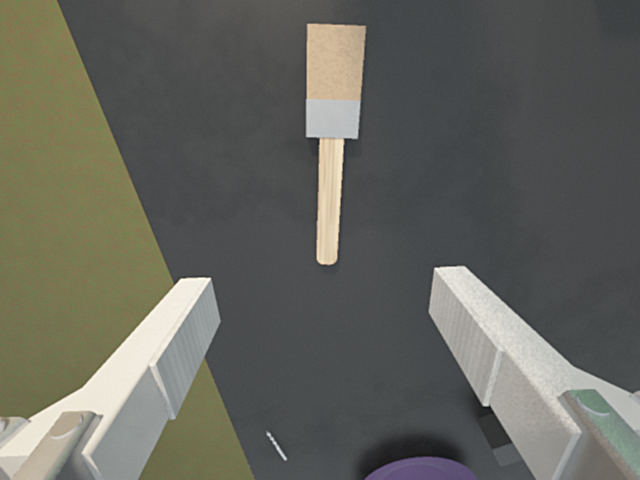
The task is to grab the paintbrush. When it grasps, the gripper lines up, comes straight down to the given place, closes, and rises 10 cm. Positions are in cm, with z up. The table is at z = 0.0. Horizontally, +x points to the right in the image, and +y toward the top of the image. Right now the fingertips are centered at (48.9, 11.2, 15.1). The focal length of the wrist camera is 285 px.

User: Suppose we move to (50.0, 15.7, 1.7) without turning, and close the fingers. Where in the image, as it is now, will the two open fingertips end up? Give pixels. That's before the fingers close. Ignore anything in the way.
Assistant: (279, 146) and (388, 141)

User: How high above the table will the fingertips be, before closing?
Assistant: 1.7 cm

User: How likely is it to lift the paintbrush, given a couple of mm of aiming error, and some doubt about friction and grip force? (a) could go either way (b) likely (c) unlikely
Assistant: c

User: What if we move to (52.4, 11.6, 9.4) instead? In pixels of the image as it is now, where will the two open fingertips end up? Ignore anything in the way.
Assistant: (310, 234) and (456, 227)

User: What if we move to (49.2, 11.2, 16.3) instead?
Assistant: (213, 319) and (451, 309)
